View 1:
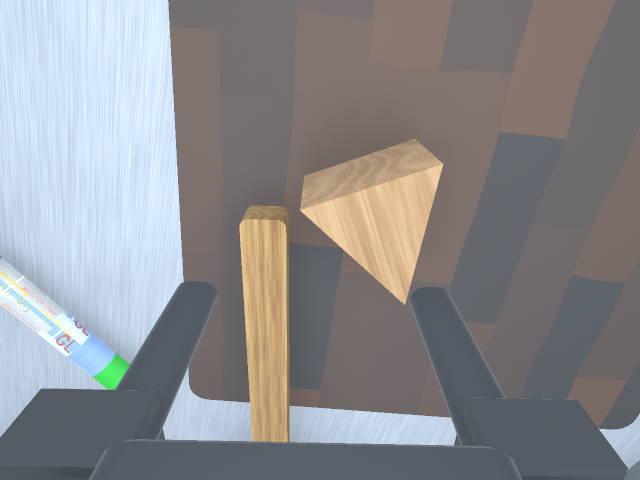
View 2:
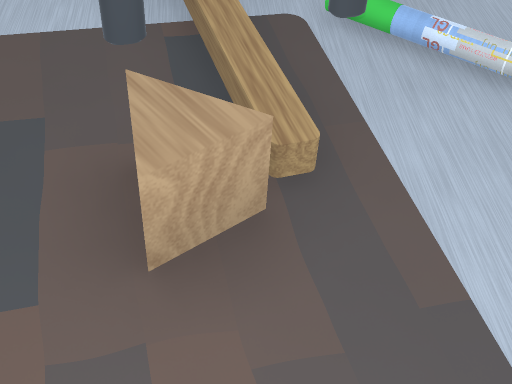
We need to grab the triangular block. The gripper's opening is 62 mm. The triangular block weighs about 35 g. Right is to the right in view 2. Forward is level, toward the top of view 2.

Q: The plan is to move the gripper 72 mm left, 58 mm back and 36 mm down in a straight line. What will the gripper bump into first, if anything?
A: The triangular block
